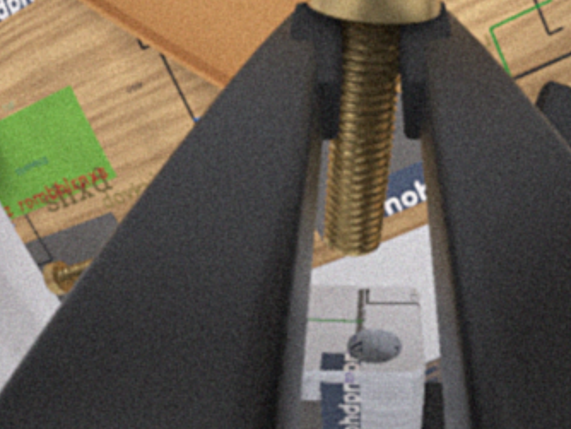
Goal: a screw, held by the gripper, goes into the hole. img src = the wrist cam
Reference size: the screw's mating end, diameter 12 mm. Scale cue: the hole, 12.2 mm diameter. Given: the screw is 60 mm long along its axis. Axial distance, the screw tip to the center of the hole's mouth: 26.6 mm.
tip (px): (352, 240)
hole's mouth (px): (374, 345)
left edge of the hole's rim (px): (346, 345)
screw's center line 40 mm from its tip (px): (368, 56)
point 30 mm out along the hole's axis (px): (375, 232)
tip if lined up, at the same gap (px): (375, 247)
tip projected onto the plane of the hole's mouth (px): (353, 338)
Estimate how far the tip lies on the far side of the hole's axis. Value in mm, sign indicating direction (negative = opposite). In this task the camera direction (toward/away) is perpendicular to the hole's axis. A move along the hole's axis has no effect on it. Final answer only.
2.7
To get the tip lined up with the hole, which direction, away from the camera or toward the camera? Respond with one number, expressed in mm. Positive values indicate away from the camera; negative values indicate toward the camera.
-2.7
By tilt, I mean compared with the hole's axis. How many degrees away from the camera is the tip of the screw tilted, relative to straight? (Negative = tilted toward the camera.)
6°
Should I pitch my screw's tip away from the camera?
No.
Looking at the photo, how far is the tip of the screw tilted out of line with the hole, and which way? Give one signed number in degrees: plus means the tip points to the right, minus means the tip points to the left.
-5°
